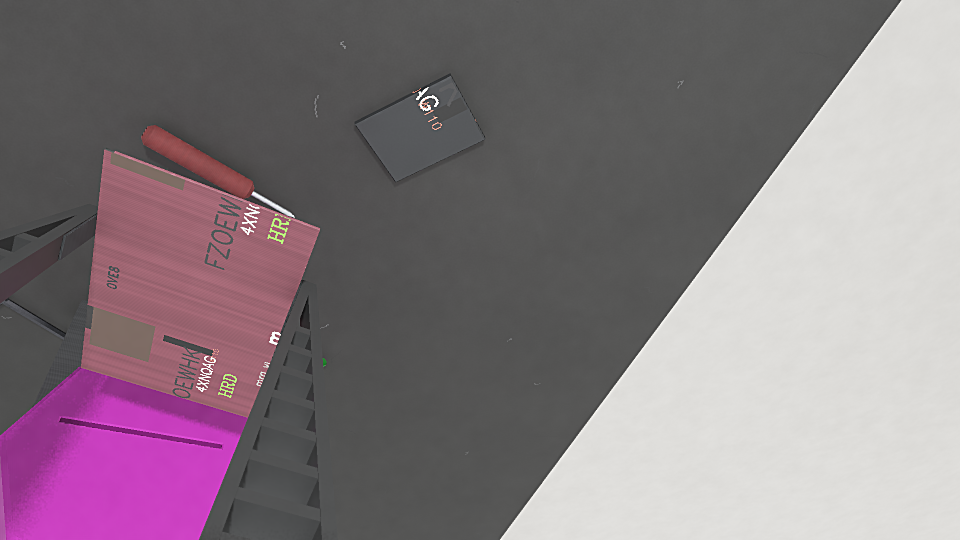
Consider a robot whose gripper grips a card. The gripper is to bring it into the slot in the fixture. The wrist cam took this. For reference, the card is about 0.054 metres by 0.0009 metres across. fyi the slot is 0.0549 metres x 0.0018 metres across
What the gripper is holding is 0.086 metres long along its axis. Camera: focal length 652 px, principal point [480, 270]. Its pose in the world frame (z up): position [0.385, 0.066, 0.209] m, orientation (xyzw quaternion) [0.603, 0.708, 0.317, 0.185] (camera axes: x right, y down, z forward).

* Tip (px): [168, 393]
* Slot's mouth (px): [144, 433]
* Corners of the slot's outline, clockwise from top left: [62, 416], [221, 443], [220, 447], [61, 421]
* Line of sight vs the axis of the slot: 33 deg
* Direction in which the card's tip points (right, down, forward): [-0.42, 0.70, 0.57]
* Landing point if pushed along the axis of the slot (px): [146, 452]
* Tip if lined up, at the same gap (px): [166, 372]
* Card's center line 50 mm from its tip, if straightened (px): [205, 291]

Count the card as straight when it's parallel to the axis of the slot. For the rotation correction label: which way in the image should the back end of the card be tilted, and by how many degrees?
Right, 4°

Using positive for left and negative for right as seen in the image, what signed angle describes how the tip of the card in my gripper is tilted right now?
-4°

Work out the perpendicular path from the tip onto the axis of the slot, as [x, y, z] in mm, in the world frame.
[-0.7, -2.2, -7.8]

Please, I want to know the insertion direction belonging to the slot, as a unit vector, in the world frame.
[0.96, -0.29, 0.00]

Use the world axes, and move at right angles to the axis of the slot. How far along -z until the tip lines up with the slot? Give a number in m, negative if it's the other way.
+0.0078

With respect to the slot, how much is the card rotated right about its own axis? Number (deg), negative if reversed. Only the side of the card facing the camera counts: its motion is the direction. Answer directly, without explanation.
-10

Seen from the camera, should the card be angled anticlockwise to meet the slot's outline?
Yes

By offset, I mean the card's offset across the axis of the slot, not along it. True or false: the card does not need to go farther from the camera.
False

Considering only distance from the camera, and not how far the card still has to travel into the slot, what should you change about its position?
Move it farther from the camera

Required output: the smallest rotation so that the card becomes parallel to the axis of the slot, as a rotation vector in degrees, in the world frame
[0, 0, -4]
